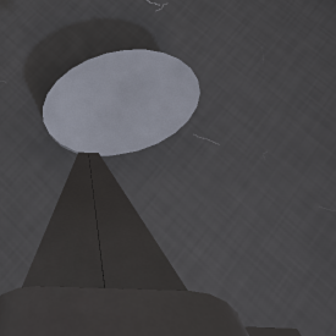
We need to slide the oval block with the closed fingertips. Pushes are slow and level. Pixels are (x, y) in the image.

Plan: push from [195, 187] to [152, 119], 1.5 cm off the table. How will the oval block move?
It slides, and turns counterclockwise by about 10° (seen from above).
